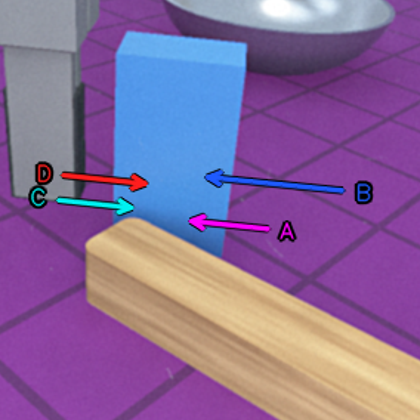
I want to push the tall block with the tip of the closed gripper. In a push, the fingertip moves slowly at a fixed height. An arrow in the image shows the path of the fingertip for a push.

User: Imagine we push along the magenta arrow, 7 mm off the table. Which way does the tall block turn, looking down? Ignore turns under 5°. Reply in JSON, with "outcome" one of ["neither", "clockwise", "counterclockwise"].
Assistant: {"outcome": "neither"}
